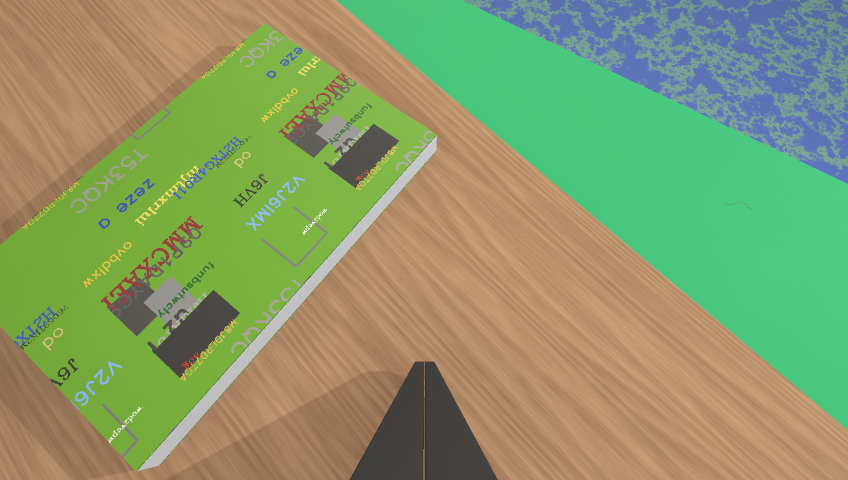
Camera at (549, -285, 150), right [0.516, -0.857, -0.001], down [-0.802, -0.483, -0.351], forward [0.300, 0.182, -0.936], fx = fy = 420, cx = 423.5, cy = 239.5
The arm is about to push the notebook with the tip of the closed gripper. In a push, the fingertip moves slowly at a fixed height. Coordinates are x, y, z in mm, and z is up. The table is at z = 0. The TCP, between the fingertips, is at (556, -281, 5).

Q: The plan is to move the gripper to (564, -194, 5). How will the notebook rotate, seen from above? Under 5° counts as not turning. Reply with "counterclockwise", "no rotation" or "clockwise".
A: no rotation
